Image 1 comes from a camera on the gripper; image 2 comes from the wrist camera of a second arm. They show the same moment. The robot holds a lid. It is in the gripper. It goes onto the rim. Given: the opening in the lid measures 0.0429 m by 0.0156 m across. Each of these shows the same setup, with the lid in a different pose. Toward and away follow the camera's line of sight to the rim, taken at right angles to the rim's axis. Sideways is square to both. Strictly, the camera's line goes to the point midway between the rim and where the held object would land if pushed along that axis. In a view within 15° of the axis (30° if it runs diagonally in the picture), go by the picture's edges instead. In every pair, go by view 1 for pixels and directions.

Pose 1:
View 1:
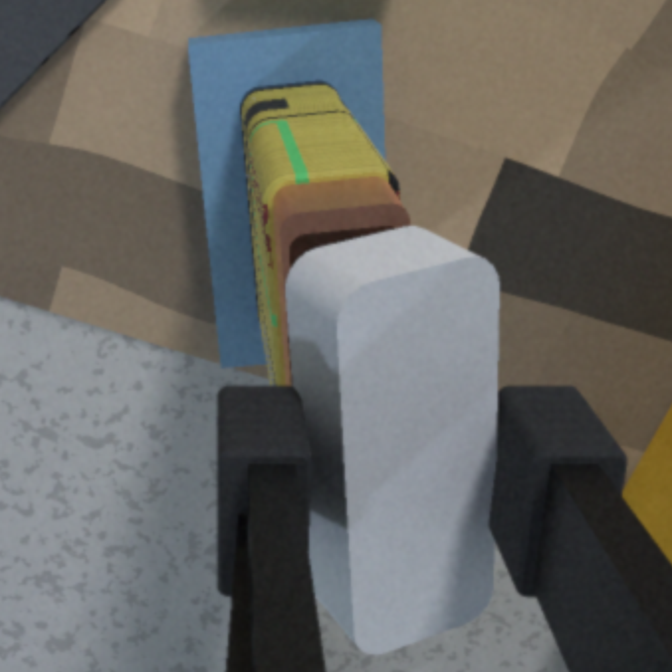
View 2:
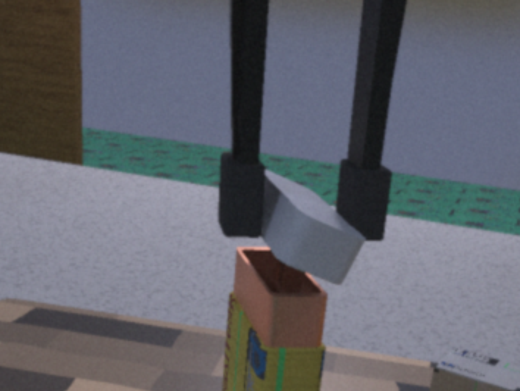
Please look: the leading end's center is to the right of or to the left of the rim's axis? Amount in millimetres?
right, 0.1 mm
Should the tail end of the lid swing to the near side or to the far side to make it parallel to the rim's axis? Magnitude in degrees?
near side, 8°
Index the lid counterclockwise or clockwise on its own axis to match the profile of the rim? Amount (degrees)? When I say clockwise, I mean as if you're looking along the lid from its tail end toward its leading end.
clockwise, 1°
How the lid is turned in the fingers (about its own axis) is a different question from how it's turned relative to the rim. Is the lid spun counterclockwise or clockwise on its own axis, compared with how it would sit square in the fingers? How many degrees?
counterclockwise, 6°
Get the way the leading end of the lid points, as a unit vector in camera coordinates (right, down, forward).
[-0.37, -0.42, 0.83]
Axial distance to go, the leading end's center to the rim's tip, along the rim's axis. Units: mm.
7.8 mm

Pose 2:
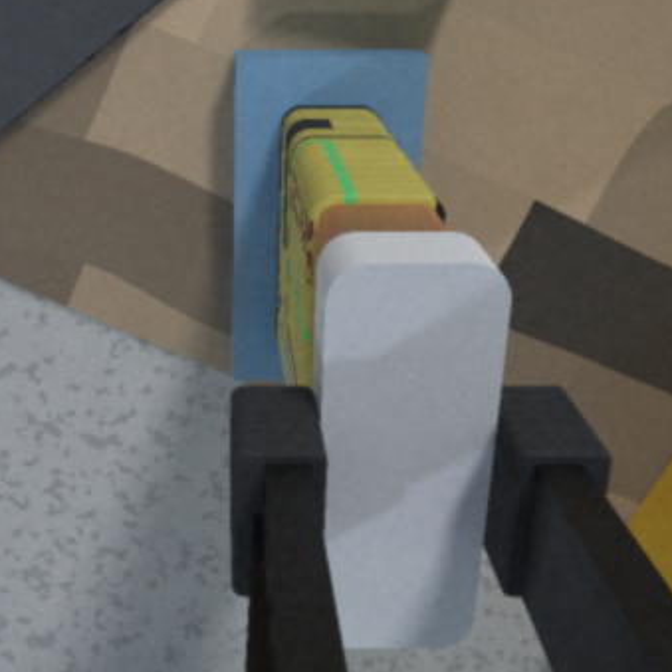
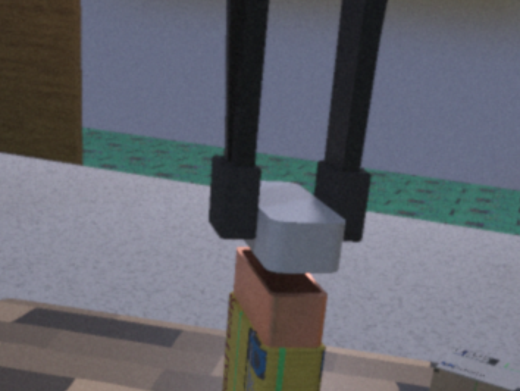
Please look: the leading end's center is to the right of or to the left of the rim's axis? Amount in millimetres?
0.0 mm
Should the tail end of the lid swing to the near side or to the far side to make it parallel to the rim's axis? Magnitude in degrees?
0°
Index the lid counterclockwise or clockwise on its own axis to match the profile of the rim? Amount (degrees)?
0°
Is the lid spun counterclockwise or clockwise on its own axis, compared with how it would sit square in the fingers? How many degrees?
0°
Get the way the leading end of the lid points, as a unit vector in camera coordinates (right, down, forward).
[0.00, -0.44, 0.90]
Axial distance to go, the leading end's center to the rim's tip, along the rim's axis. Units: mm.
6.4 mm

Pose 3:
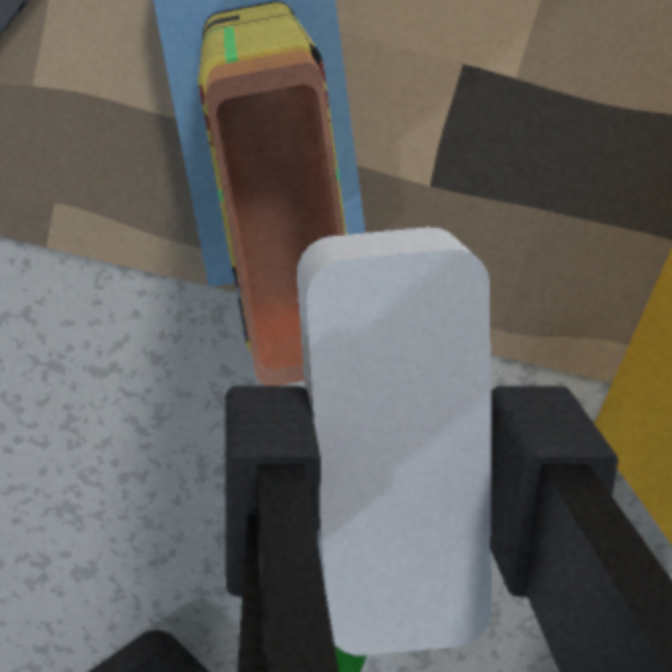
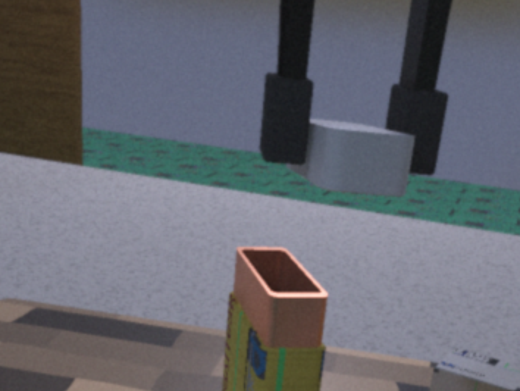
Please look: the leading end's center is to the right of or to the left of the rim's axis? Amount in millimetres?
right, 5.5 mm
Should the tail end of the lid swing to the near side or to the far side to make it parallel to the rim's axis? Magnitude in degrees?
far side, 4°
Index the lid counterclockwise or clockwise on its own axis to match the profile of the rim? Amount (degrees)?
counterclockwise, 5°
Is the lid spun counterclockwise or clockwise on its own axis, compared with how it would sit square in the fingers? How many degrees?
counterclockwise, 5°
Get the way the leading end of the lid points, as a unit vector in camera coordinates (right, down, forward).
[-0.02, -0.37, 0.93]
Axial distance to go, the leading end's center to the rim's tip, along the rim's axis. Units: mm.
27.2 mm

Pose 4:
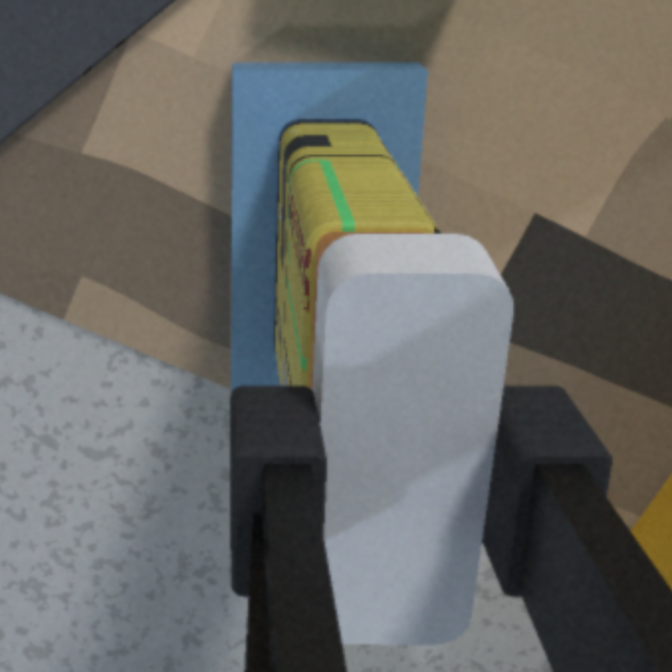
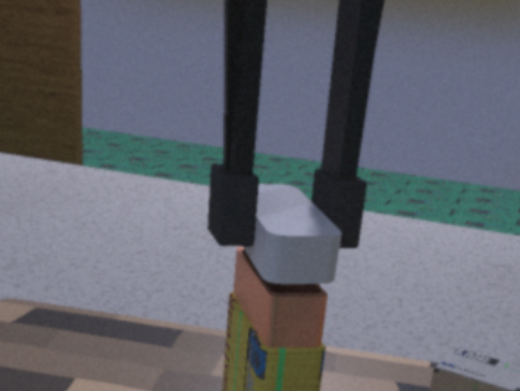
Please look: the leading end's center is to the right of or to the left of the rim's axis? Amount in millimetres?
right, 1.5 mm
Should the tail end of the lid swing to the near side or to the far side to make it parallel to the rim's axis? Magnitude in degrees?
near side, 3°
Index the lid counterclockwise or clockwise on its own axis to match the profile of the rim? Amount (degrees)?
0°
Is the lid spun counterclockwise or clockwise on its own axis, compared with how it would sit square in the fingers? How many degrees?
0°
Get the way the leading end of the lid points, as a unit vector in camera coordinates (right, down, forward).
[0.01, -0.49, 0.87]
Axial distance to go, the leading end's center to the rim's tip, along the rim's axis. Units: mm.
3.9 mm
